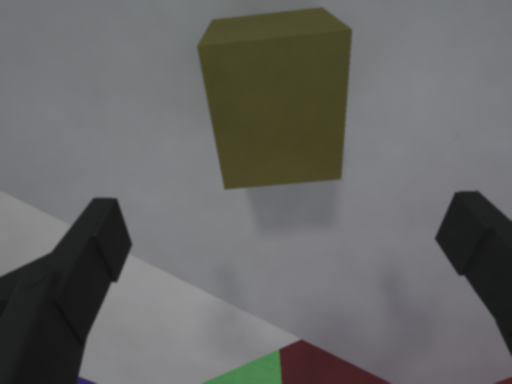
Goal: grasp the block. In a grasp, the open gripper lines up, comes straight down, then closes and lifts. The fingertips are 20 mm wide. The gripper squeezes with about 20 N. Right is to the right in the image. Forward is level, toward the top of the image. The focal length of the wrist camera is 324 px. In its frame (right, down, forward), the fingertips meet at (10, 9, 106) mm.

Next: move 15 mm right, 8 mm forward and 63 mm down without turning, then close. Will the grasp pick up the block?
Yes.

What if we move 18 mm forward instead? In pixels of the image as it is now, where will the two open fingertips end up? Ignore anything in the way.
(112, 175) and (466, 169)

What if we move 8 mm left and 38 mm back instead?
(128, 294) and (390, 288)
